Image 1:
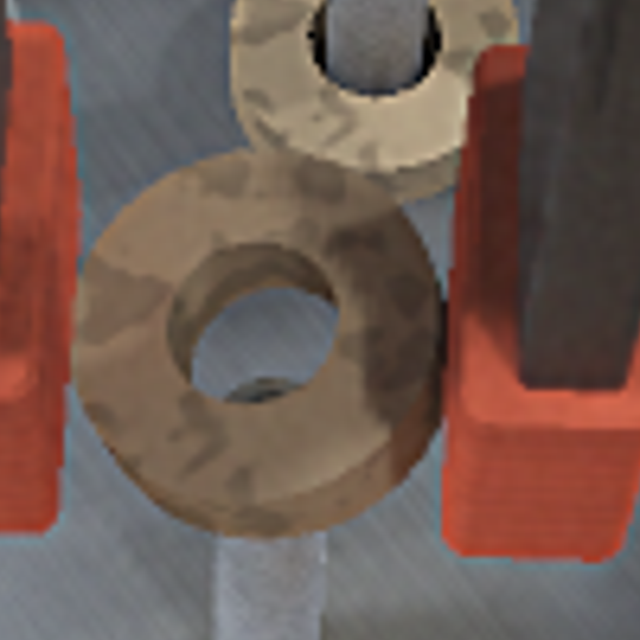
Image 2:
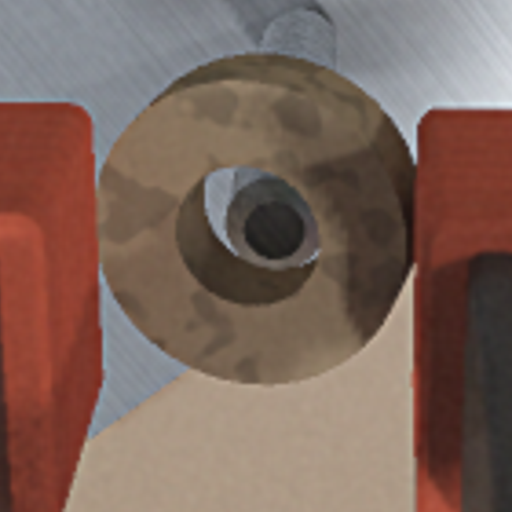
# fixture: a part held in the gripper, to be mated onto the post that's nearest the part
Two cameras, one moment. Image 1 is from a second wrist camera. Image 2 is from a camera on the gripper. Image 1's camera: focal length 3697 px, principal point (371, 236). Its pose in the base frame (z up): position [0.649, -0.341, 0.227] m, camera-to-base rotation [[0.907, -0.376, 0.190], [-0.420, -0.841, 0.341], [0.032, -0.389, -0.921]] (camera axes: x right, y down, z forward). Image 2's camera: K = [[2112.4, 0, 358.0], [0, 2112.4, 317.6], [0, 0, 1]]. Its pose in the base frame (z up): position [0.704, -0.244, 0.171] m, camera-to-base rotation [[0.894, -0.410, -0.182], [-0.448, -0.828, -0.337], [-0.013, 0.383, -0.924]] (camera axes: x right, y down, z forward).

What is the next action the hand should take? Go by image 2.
Swing the part's tail end 11 degrees right, pivoting on its leading end. Shift the part 3 mm farther from the camera. Then push it straight on.
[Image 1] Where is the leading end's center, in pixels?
(274, 366)
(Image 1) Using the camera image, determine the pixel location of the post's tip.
(272, 426)
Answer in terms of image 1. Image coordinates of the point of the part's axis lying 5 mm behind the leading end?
(256, 331)
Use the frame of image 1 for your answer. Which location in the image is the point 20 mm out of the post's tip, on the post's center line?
(275, 279)
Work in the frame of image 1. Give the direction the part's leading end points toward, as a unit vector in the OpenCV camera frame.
[0.16, 0.39, 0.91]
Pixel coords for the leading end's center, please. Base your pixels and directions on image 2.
(272, 202)
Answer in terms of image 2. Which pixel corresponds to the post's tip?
(274, 231)
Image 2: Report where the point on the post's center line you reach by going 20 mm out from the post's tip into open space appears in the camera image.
(256, 359)
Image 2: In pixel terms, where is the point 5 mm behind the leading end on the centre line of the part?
(252, 229)
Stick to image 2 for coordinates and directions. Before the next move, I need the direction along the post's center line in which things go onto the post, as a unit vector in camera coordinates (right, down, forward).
[0.01, -0.38, 0.92]
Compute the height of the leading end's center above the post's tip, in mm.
2 mm
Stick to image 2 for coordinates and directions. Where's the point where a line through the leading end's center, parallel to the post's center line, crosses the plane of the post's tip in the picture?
(274, 192)
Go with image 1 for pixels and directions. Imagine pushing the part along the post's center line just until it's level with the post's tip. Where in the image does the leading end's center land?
(274, 379)
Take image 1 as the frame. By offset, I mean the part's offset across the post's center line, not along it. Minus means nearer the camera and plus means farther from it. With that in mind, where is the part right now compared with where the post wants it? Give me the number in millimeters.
+3 mm
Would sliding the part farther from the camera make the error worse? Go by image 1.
Yes
